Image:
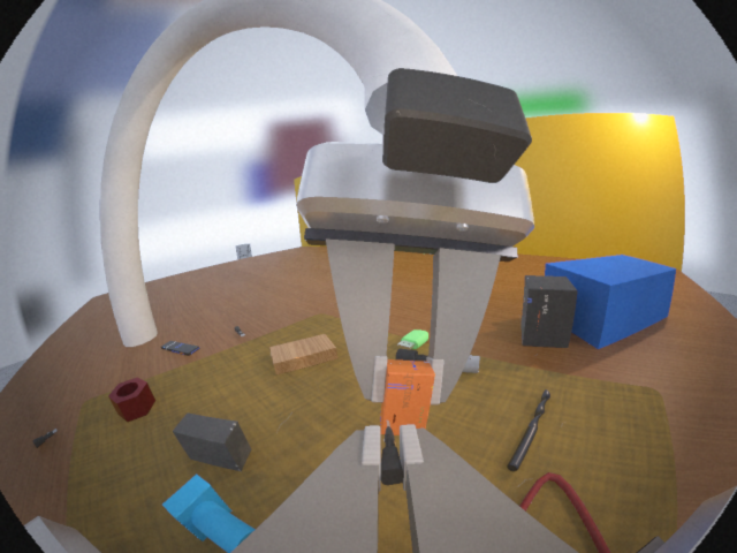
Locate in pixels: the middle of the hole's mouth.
[394, 418]

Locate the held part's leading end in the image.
[388, 424]

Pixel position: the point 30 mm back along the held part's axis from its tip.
[391, 472]

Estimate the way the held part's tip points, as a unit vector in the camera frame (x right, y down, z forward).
[0.04, -0.01, 1.00]

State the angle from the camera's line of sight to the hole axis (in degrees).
33°

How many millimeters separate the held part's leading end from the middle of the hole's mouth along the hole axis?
6.6 mm

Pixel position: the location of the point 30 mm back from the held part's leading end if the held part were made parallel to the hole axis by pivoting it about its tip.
[392, 473]

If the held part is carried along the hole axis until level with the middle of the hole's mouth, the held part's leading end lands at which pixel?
[388, 416]

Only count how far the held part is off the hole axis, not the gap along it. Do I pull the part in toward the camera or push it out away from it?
Push it out away from the camera, 1.6 mm.

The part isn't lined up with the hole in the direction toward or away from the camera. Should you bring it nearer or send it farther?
Farther

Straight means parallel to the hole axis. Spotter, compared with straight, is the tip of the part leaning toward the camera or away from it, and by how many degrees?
Away from the camera, 2°

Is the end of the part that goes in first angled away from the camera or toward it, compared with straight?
away

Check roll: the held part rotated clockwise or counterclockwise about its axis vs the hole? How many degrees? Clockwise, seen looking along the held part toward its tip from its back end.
Hard to tell from this view: probably between 1° counterclockwise and 29° counterclockwise. I'd look again from closer, or from another side.
